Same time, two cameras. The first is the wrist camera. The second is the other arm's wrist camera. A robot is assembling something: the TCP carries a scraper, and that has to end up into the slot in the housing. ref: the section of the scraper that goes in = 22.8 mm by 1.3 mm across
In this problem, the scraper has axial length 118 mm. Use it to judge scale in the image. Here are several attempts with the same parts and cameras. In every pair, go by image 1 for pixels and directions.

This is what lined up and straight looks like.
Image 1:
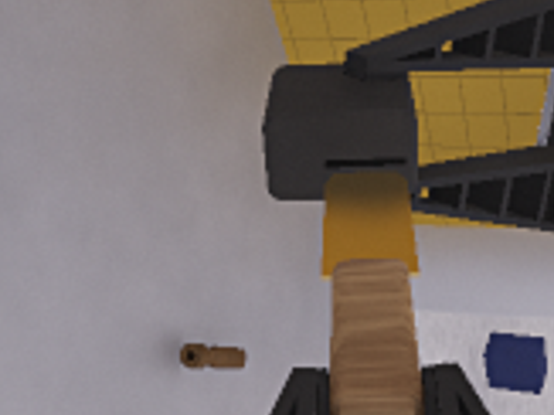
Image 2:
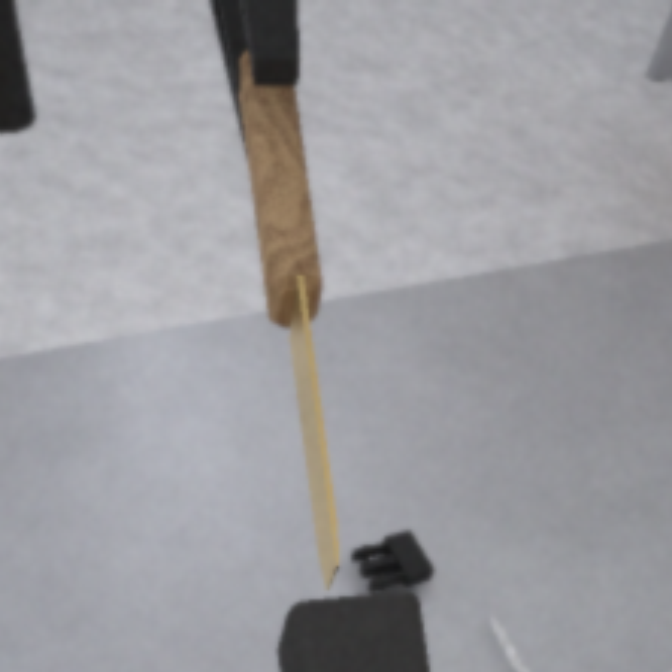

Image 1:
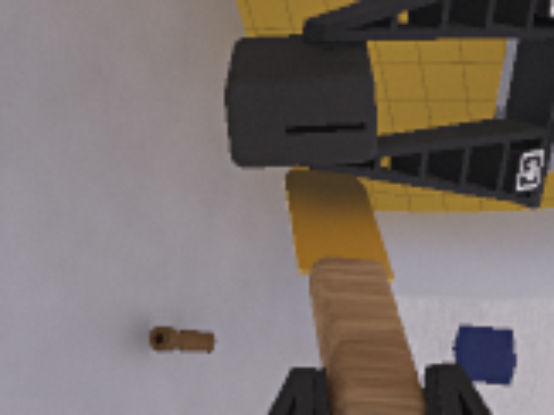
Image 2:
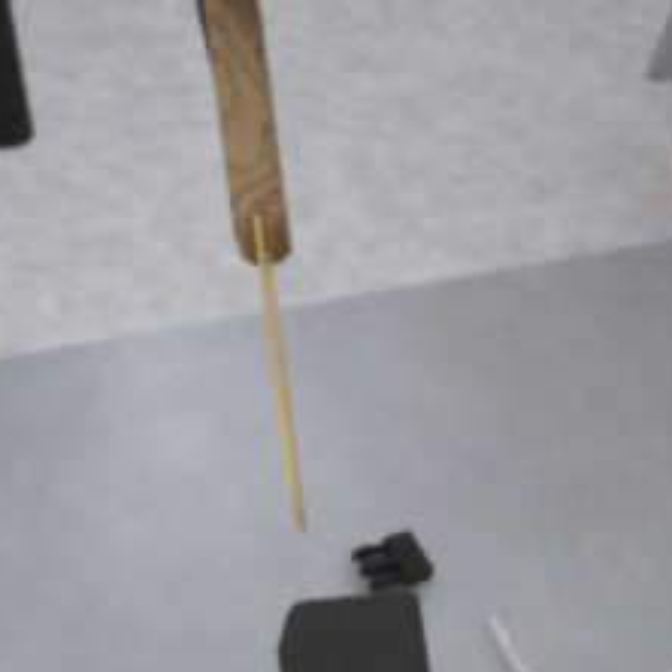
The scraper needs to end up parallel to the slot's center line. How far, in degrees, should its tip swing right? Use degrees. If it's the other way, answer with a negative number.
4

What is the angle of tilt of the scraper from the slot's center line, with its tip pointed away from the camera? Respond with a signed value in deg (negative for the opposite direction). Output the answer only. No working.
0

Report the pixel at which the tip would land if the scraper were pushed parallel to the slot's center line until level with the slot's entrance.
[320, 145]

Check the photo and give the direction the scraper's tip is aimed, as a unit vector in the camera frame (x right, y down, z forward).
[-0.11, -0.59, 0.80]

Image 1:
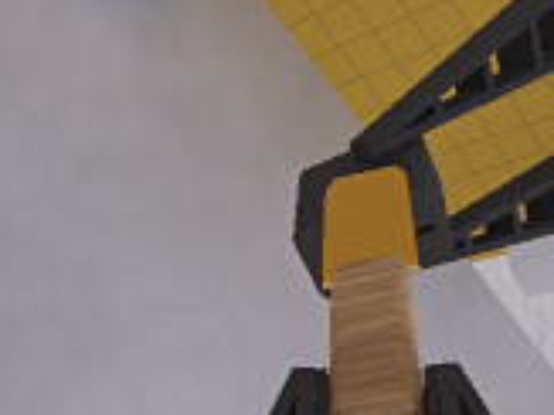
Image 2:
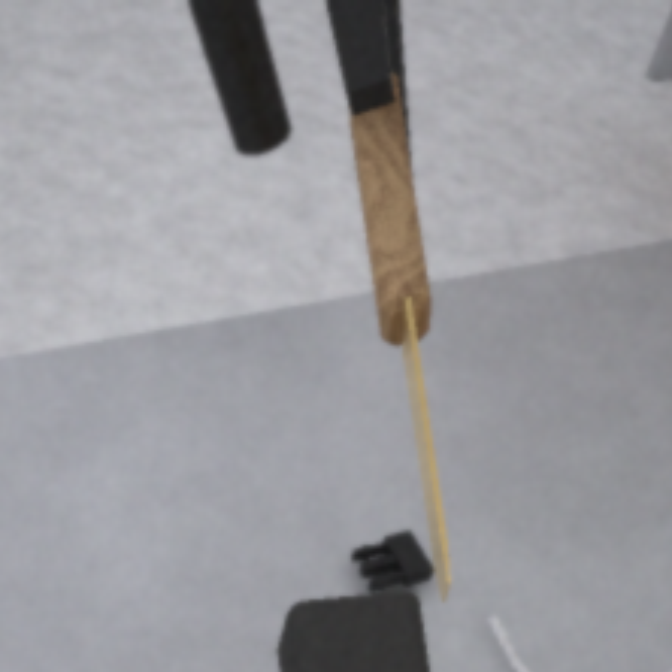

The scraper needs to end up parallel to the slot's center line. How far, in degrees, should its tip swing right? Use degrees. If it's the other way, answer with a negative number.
0

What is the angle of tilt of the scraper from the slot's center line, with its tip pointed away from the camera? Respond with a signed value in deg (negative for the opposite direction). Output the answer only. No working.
0

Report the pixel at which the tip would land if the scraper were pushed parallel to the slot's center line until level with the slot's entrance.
[365, 170]

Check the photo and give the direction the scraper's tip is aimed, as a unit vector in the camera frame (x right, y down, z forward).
[0.01, -0.59, 0.81]

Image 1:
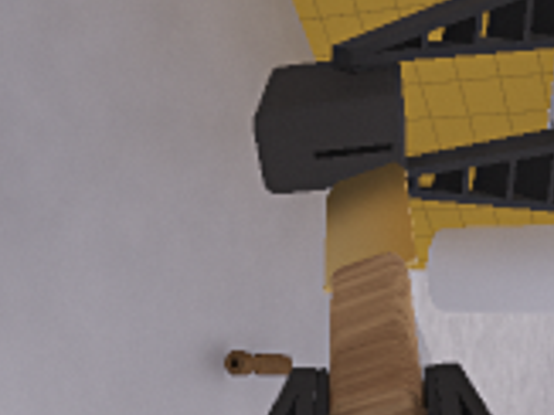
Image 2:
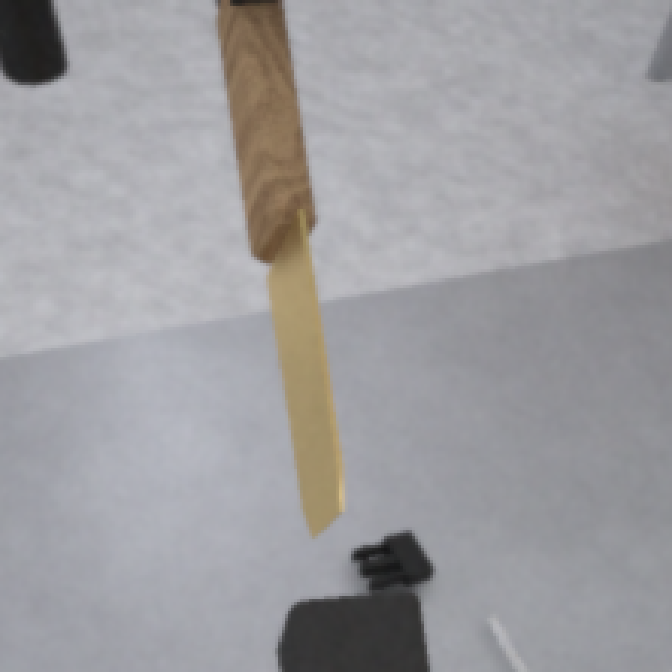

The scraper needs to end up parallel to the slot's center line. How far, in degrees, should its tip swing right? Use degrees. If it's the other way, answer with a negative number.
3

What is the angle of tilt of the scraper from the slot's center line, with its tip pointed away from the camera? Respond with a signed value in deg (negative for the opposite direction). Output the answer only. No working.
-1

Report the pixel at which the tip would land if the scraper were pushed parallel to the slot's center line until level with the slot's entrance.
[367, 150]

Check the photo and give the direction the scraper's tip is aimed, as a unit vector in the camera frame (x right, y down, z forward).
[0.01, -0.59, 0.81]

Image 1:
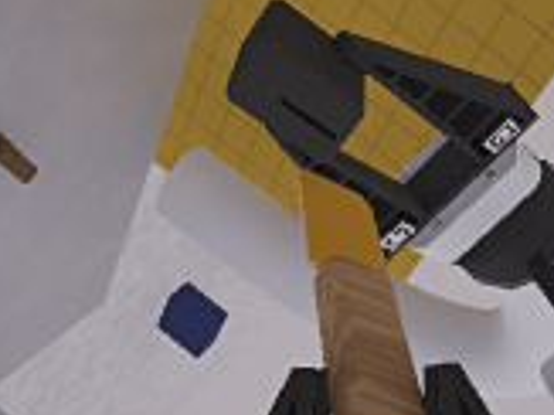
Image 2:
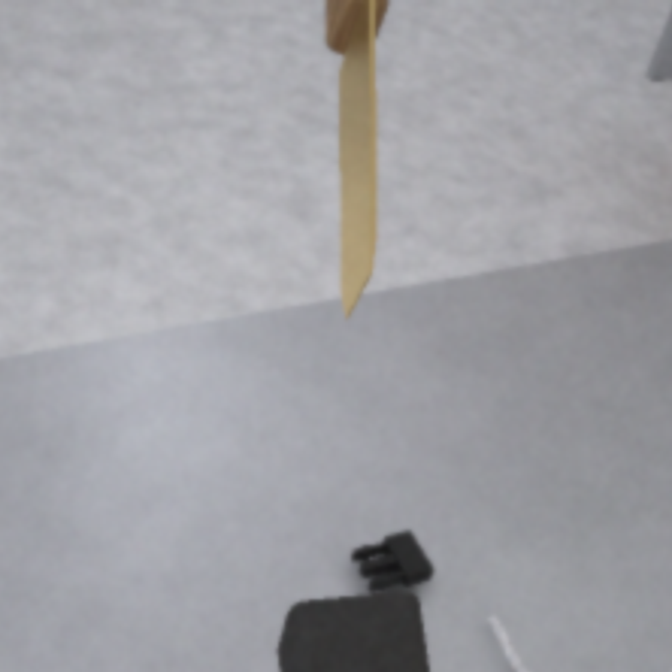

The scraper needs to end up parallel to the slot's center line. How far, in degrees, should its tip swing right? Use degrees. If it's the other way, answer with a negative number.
6

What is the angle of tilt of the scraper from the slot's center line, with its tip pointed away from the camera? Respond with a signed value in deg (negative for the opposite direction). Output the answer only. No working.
5

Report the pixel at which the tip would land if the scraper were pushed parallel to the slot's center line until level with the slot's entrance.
[339, 95]

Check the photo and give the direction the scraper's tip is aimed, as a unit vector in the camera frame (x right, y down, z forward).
[-0.08, -0.57, 0.82]

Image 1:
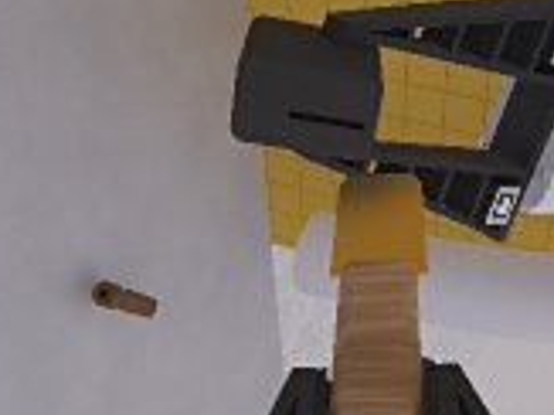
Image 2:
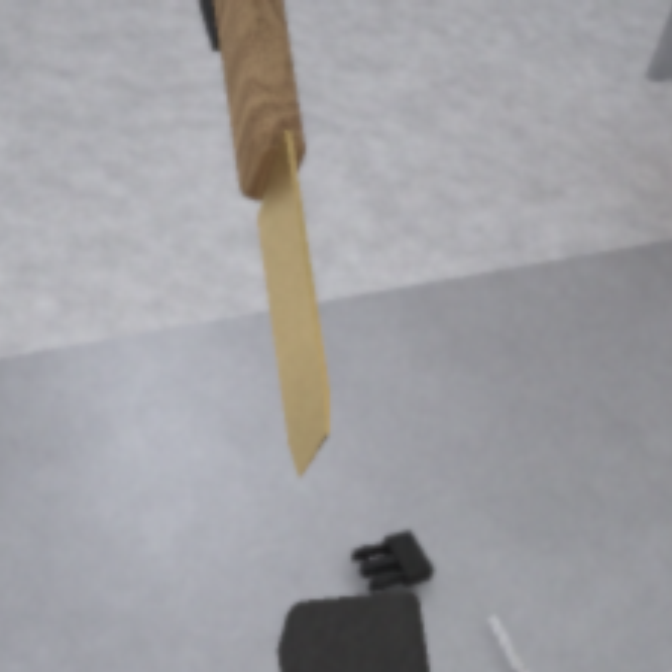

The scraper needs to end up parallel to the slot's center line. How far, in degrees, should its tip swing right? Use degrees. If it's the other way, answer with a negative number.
-2

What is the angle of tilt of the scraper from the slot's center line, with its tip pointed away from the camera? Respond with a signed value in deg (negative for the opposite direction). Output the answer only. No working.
0

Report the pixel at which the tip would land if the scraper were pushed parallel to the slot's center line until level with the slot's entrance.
[377, 139]

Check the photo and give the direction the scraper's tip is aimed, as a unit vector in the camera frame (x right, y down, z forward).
[0.05, -0.58, 0.81]
